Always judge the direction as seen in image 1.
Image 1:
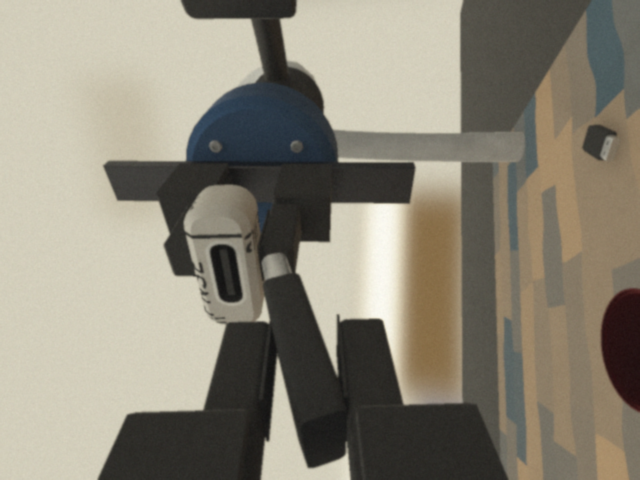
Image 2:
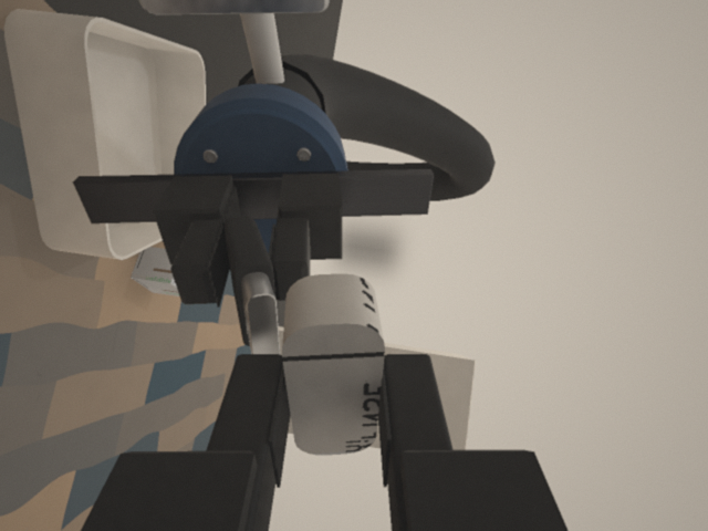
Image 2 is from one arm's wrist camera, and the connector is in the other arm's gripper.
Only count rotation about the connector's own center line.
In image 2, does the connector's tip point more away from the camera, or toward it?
Toward
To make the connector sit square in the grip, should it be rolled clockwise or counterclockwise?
Clockwise
